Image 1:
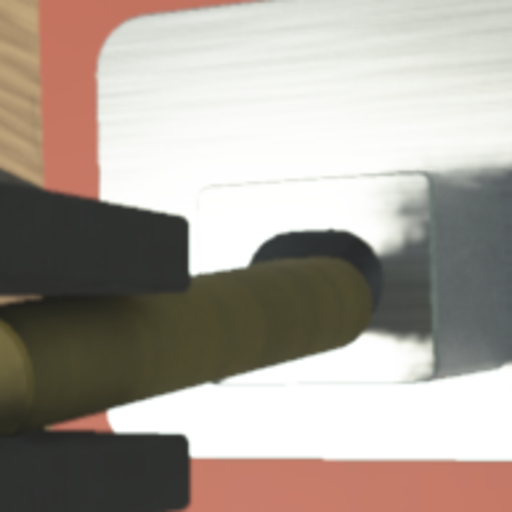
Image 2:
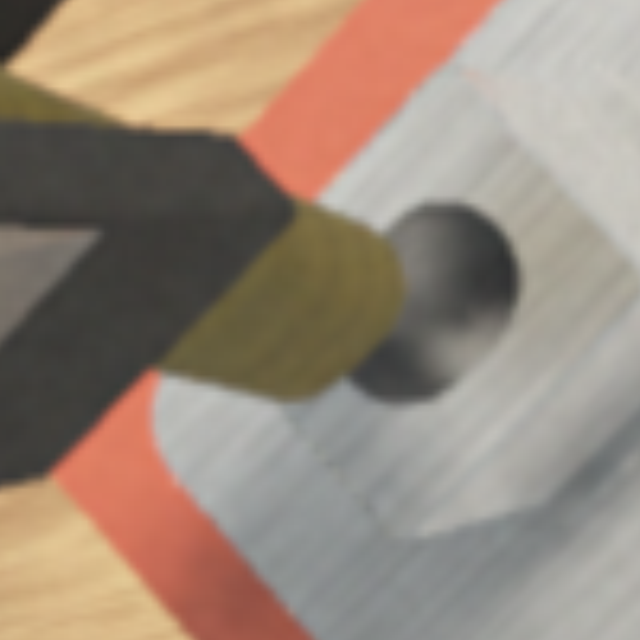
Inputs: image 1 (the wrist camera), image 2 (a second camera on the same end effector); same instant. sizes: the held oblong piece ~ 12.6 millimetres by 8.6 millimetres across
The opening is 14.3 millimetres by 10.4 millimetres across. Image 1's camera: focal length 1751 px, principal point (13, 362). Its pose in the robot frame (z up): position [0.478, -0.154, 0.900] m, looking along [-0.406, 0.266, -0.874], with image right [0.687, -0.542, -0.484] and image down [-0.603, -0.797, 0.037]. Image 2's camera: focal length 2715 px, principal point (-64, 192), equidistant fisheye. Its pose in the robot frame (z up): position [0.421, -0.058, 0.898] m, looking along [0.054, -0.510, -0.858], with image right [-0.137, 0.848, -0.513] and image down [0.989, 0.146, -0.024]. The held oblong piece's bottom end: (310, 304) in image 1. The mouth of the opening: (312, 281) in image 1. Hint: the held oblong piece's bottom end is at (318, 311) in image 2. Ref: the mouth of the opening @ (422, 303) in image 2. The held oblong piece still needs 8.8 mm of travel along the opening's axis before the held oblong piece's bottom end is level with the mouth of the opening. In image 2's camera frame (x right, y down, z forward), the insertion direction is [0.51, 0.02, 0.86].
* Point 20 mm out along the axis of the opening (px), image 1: (236, 281)
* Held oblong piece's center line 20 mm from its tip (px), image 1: (205, 326)
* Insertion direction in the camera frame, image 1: [0.48, -0.04, 0.87]
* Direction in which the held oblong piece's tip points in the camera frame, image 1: [0.57, -0.12, 0.81]
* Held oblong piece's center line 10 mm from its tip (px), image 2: (255, 291)
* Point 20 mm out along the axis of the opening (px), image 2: (299, 308)
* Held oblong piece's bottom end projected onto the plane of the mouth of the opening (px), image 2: (370, 309)
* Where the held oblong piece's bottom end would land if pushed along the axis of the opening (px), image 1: (340, 303)
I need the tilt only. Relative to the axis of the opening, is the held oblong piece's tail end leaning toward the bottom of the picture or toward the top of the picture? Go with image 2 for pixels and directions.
Up
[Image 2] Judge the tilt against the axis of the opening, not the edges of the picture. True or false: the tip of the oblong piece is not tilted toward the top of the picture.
True
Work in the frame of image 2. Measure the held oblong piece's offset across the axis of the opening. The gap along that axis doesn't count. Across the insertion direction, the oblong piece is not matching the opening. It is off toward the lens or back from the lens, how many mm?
Back from the lens, 3.6 mm.
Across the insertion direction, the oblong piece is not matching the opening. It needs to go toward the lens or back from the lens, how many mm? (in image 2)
Toward the lens, 3.6 mm.
